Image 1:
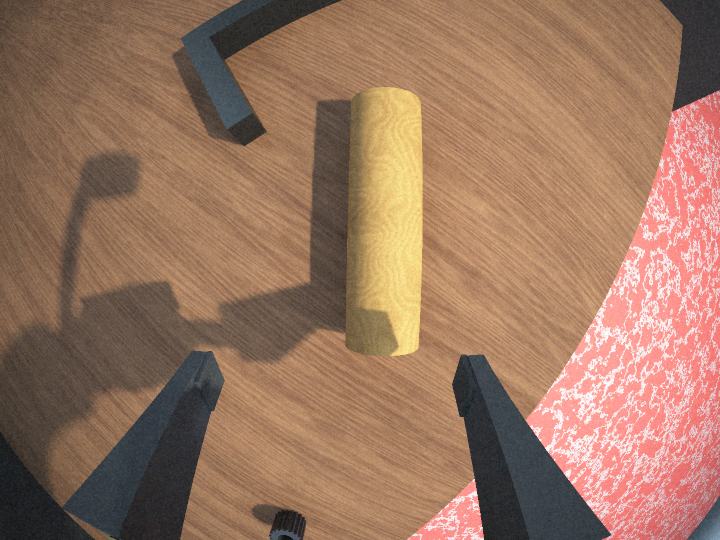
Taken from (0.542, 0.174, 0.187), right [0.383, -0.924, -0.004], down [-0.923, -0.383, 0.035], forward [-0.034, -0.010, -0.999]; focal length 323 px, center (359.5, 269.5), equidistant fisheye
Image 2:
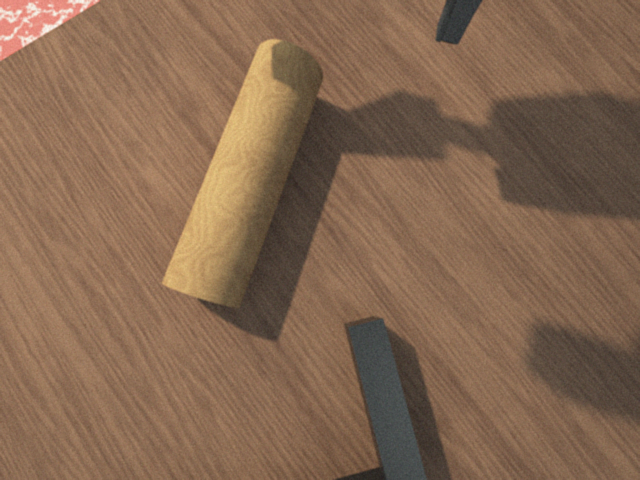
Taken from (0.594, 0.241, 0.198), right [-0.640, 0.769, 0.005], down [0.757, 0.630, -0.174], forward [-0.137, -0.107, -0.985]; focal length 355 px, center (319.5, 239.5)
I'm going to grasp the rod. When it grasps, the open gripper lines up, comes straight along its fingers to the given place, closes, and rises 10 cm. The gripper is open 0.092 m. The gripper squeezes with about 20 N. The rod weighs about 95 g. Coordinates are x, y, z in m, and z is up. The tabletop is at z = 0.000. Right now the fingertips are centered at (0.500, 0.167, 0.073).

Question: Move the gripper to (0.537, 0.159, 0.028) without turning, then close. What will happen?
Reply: It's held firmly, and lifts cleanly.
